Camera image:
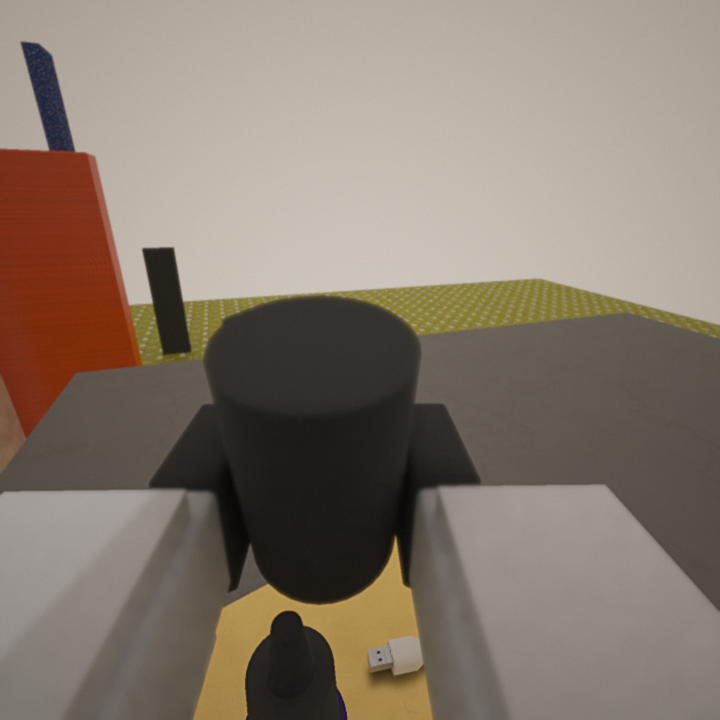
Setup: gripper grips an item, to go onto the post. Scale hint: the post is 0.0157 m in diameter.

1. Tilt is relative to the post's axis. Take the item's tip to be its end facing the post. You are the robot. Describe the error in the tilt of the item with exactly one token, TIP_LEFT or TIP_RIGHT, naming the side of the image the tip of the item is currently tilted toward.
TIP_RIGHT

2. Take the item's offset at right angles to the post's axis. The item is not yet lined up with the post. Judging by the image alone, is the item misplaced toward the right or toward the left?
Toward the right

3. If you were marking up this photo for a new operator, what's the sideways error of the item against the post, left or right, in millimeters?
Right, 6.2 mm

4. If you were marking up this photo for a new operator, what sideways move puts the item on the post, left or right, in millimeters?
Left, 6.2 mm

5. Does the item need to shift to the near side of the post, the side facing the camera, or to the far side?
near

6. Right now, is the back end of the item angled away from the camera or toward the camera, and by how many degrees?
Toward the camera, 12 degrees
